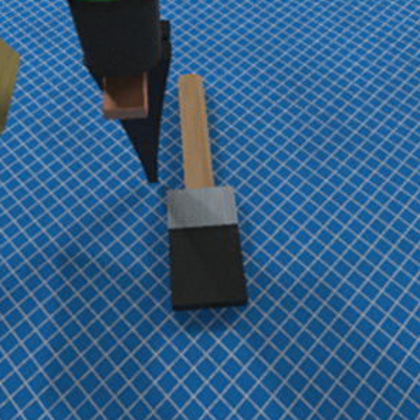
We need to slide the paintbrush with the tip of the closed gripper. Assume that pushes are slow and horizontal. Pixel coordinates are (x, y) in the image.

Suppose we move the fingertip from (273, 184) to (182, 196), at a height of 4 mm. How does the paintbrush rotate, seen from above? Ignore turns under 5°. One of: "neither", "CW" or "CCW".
neither
